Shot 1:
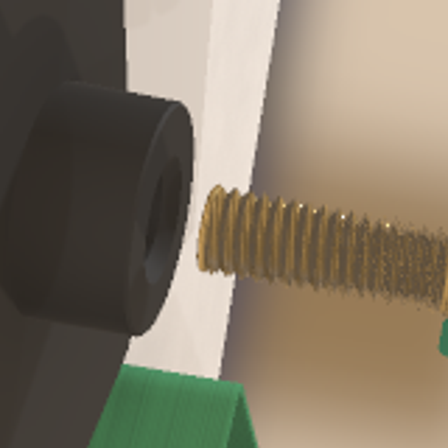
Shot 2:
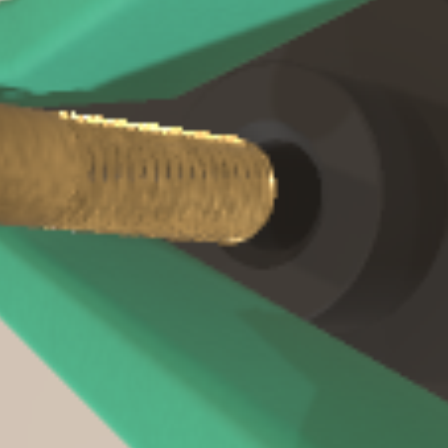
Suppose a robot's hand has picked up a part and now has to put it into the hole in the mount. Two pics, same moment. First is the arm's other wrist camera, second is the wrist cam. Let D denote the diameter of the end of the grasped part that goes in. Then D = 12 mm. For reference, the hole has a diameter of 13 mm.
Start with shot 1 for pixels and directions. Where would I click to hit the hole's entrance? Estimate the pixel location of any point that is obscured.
(163, 220)

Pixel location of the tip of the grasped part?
(207, 228)

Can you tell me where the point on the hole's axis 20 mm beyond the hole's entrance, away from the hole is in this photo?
(318, 248)

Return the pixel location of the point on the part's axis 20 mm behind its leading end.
(360, 256)

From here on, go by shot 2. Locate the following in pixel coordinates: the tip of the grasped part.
(234, 191)

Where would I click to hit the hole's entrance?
(263, 194)

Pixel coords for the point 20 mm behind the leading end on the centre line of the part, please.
(116, 177)

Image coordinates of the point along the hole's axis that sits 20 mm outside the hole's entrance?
(150, 181)

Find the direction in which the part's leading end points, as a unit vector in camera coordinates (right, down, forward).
[0.71, 0.08, 0.70]

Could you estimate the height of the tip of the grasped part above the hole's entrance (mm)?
5.6 mm

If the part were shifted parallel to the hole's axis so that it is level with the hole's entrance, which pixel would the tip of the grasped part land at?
(264, 194)

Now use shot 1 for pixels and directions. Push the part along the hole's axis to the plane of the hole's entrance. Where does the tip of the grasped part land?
(163, 220)
